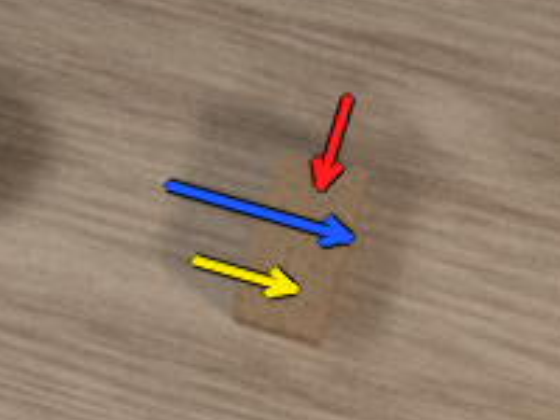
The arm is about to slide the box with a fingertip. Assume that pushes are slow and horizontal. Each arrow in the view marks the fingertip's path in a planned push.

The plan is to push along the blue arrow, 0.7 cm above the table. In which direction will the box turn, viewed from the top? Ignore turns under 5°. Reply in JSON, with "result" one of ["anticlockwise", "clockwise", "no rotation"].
{"result": "clockwise"}

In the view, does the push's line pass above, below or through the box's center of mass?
Above it

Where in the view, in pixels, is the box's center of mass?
(300, 250)

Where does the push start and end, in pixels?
From (170, 185) to (348, 237)
